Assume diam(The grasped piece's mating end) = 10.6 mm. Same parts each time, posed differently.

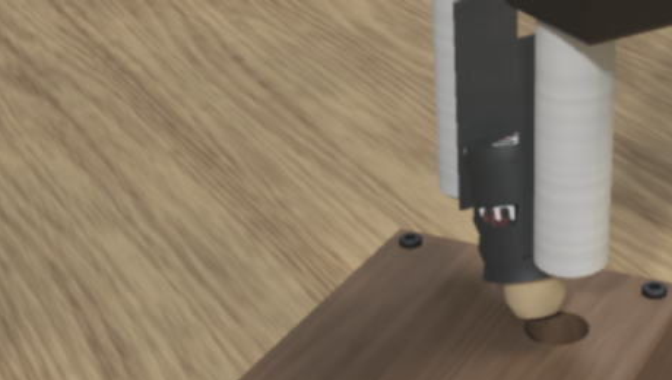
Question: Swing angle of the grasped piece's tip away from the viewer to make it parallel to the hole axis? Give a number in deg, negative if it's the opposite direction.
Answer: 16

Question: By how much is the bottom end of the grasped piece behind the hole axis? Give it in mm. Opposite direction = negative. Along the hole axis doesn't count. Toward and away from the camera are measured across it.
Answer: 3
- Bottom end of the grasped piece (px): (538, 311)
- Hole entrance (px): (556, 327)
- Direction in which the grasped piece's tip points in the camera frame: [0.19, 0.94, 0.27]
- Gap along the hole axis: 1 mm

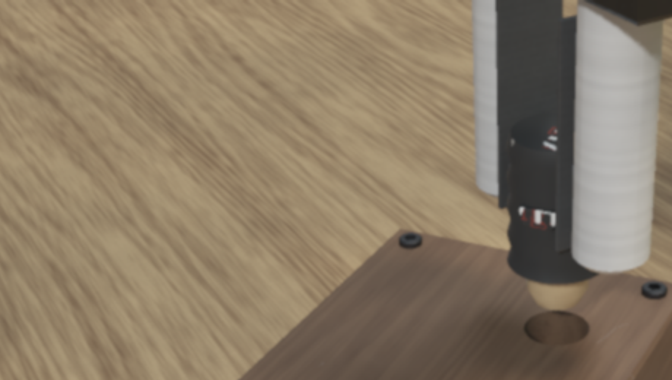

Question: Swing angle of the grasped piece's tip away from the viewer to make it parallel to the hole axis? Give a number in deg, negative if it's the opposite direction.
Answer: 0

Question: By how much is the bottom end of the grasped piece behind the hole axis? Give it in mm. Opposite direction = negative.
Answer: 0
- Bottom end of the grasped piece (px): (557, 298)
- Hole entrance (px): (556, 327)
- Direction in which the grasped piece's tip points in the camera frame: [0.06, 0.84, 0.54]
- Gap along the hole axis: 6 mm

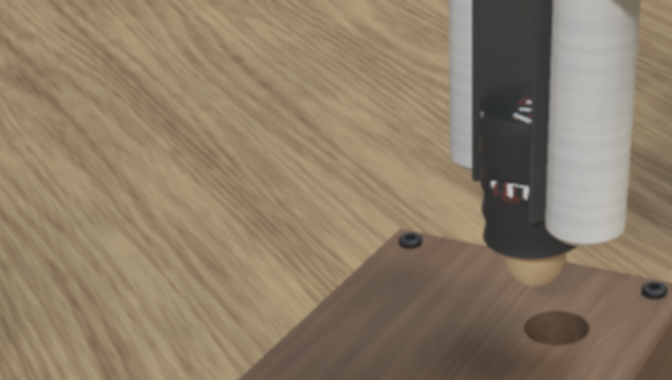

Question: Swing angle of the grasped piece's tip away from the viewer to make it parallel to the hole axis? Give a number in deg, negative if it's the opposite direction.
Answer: -1

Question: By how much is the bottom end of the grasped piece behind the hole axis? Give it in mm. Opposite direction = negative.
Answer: -2
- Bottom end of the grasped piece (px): (535, 273)
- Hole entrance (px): (556, 327)
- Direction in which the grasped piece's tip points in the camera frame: [0.09, 0.83, 0.55]
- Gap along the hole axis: 12 mm

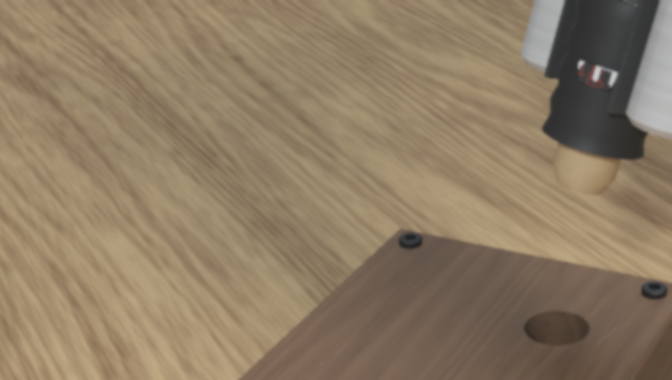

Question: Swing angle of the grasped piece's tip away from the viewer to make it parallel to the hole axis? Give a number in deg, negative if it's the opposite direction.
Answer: 10

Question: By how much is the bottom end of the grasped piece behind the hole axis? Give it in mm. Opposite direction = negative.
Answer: 2
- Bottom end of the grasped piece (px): (579, 186)
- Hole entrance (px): (556, 327)
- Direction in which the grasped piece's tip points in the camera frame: [-0.22, 0.88, 0.41]
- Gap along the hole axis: 26 mm

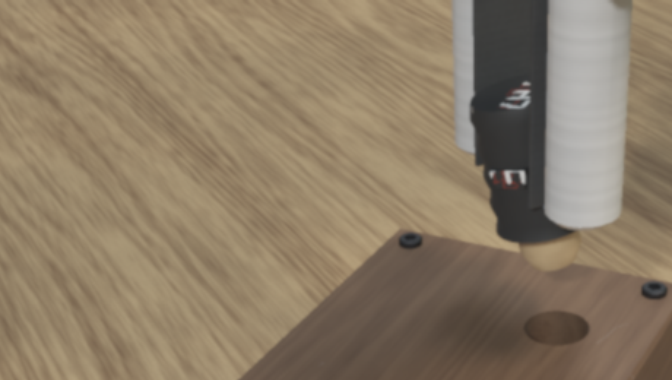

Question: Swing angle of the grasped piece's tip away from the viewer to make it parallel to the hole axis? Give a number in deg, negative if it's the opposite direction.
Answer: 3

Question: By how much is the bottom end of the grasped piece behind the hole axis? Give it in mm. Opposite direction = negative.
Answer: 4
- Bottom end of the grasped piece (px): (553, 260)
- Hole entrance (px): (556, 327)
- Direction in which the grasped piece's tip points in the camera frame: [0.25, 0.85, 0.47]
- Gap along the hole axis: 11 mm

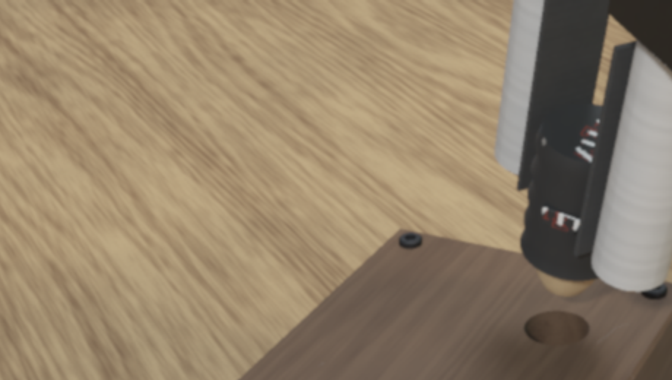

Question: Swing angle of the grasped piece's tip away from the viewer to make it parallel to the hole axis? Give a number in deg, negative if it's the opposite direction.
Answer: -12

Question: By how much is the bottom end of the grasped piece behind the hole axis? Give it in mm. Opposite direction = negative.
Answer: 1
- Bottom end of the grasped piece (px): (564, 281)
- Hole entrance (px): (556, 327)
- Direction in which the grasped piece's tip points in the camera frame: [-0.04, 0.70, 0.71]
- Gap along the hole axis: 9 mm

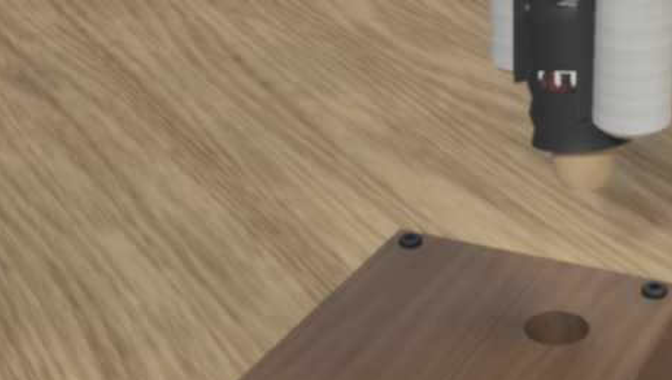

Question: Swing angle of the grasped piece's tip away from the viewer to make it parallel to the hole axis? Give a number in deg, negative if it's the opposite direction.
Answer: 9

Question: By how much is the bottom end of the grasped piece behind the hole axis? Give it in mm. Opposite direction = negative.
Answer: 7
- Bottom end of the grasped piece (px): (585, 183)
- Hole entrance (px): (556, 327)
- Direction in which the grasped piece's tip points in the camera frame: [0.12, 0.91, 0.40]
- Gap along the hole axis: 24 mm

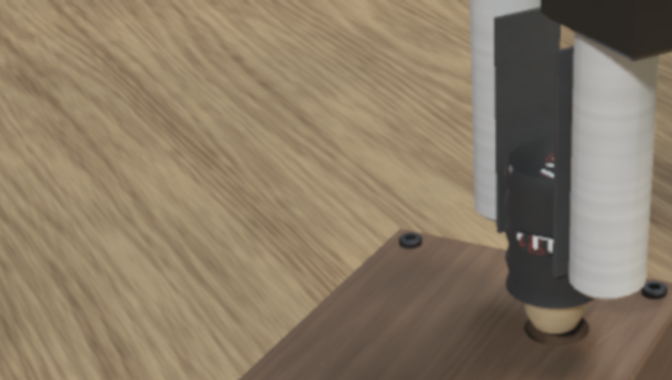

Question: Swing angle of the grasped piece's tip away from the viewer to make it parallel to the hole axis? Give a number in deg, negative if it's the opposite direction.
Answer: 0

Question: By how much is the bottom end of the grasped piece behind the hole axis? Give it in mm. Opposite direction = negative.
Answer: 0
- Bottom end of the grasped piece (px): (554, 321)
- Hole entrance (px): (556, 327)
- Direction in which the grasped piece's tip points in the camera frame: [0.06, 0.84, 0.54]
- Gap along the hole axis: 1 mm
